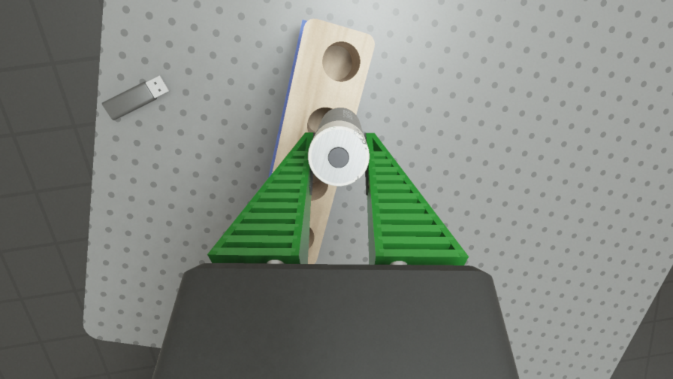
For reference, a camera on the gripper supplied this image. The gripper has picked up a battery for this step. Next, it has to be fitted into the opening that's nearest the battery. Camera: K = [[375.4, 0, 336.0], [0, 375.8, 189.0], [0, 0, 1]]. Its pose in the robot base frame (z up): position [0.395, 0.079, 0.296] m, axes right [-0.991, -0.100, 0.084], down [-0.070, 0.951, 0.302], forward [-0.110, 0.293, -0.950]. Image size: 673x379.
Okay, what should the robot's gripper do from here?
Swing the battery's back end 6 deg right, pivoting on its tip. Shift the battery 6.4 mm left and 2.4 mm down in the image. Then push it straight in.
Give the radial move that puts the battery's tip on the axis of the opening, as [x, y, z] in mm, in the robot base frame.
[6.1, 3.0, 0.0]
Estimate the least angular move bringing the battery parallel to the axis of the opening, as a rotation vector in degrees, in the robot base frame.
[0, -6, 0]
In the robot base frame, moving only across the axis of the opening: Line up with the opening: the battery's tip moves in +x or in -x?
+x
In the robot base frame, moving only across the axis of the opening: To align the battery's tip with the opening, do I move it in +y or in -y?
+y
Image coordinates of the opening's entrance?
(325, 125)
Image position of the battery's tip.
(340, 127)
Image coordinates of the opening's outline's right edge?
(343, 125)
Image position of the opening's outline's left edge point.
(307, 126)
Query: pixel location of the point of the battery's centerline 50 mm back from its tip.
(339, 146)
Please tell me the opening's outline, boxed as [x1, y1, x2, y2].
[307, 107, 343, 143]
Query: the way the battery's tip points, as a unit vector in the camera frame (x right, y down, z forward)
[0.02, -0.30, 0.95]
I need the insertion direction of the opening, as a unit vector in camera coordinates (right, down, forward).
[-0.08, -0.30, 0.95]
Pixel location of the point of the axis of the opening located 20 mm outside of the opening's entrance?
(327, 131)
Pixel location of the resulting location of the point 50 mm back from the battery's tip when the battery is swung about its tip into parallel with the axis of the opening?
(352, 146)
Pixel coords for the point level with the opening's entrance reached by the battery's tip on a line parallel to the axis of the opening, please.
(336, 121)
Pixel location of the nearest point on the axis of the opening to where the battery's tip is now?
(328, 132)
